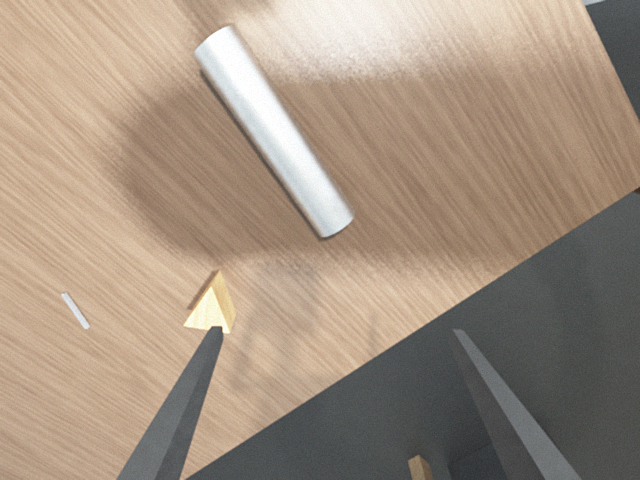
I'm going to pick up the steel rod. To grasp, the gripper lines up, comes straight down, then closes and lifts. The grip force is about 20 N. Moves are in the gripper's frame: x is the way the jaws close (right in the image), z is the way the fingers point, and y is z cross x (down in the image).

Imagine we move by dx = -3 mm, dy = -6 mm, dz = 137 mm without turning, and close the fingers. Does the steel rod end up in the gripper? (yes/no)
no
